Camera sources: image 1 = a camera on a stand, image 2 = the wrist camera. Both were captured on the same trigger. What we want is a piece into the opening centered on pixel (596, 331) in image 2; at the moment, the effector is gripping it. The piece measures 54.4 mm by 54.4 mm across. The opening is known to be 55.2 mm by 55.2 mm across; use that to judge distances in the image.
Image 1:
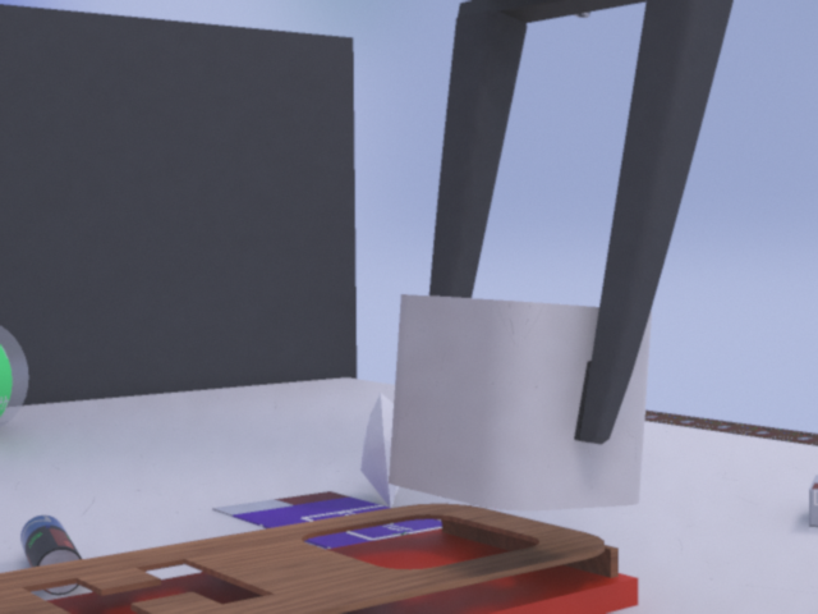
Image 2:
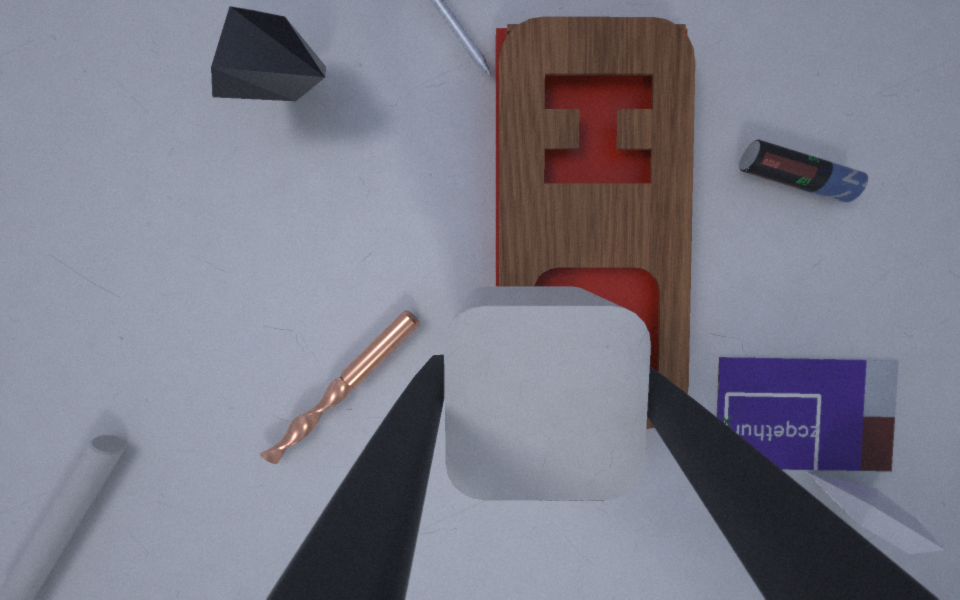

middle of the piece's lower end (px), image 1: [512, 491]
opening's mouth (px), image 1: [419, 539]
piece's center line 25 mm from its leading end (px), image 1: [518, 400]
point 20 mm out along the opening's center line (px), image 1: [419, 470]
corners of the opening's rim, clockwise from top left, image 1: [286, 536], [434, 511], [555, 542], [401, 573]
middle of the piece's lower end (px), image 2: [527, 355]
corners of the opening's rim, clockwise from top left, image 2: [533, 267], [660, 267], [658, 393], [532, 394]
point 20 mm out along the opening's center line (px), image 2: [610, 337]
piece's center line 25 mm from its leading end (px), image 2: [535, 375]
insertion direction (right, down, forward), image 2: [0.00, -0.04, 1.00]
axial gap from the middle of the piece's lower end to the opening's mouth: 17.6 mm
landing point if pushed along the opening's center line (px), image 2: [523, 348]
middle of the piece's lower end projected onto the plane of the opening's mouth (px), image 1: [512, 555]

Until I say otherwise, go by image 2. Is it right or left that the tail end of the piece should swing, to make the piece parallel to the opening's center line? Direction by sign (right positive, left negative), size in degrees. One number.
0

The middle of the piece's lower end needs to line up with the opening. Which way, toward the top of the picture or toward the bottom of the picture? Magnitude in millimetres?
7.6 mm up

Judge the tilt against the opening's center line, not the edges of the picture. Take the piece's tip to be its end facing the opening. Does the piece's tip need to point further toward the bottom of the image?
Yes

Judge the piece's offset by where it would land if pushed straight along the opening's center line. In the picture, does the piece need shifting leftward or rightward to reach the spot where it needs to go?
It needs shifting rightward.

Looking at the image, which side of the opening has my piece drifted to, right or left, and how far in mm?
Left, 31.5 mm

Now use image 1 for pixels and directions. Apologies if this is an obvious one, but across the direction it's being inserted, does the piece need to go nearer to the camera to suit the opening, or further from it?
further

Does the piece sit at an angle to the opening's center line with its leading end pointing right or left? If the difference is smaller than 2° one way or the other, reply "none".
left
